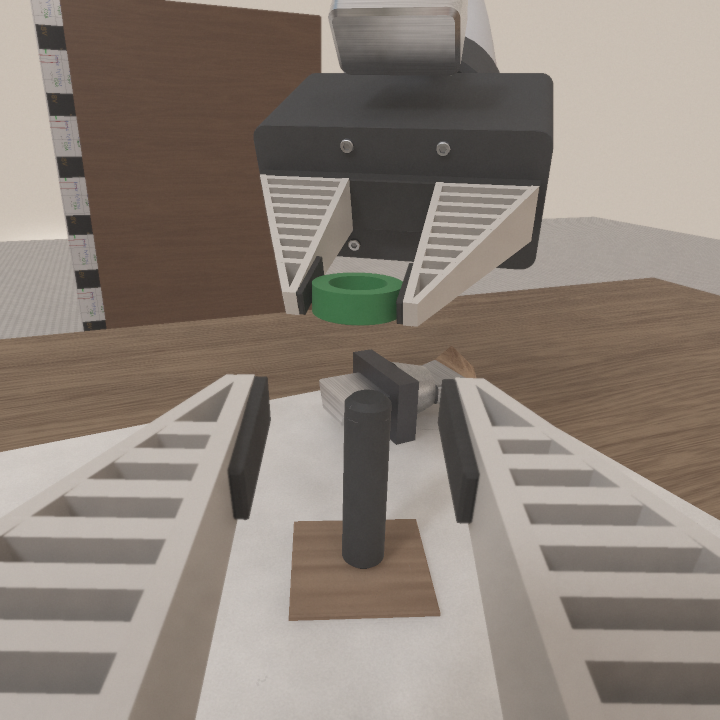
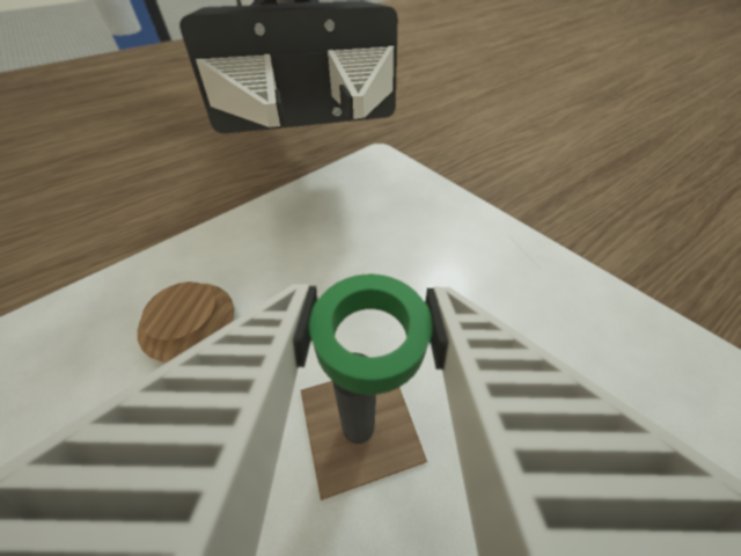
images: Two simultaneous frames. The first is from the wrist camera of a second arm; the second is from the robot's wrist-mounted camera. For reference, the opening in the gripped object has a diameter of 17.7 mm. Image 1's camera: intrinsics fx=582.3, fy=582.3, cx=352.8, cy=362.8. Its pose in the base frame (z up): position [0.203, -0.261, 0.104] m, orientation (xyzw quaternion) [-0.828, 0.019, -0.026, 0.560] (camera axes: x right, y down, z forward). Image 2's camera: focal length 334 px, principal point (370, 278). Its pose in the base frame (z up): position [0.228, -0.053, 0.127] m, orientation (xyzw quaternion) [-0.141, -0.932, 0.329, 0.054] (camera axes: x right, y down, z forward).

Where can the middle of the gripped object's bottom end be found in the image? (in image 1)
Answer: (357, 311)
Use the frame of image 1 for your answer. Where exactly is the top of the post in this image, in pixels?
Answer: (368, 396)
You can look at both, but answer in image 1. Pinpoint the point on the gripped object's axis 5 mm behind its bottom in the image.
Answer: (357, 295)
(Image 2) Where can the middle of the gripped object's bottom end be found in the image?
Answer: (370, 339)
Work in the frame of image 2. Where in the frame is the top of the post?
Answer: (354, 371)
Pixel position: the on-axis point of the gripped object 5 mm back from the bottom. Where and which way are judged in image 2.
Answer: (370, 329)
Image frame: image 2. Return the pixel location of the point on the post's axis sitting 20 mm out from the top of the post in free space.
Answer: (352, 340)
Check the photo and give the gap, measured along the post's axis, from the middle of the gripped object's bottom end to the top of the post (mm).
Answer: 26
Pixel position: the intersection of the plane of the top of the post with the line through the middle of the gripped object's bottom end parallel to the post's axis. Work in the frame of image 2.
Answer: (369, 381)
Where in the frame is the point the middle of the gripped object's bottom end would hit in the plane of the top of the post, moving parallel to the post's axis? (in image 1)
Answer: (355, 390)
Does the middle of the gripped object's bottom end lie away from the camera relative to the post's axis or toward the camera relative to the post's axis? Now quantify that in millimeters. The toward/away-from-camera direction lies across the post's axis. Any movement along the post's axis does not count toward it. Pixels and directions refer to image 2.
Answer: 3 mm toward
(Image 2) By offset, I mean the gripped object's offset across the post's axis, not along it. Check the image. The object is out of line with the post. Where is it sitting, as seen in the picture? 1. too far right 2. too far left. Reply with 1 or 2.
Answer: 1
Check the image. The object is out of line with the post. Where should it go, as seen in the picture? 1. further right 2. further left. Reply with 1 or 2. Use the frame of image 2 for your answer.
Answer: 2
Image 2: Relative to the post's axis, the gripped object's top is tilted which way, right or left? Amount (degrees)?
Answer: 0°
